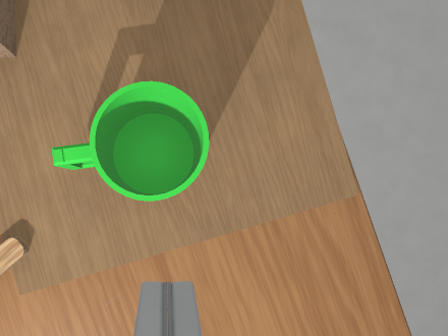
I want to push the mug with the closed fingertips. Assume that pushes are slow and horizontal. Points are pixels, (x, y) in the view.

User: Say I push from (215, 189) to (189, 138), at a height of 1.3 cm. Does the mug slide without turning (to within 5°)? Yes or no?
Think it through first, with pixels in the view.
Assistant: In the view, it goes mostly up.
The center of mass is at (143, 150).
The push's line passes right of the center of mass.
Pushing up, right of the center of mass, turns it counterclockwise.
Answer: No
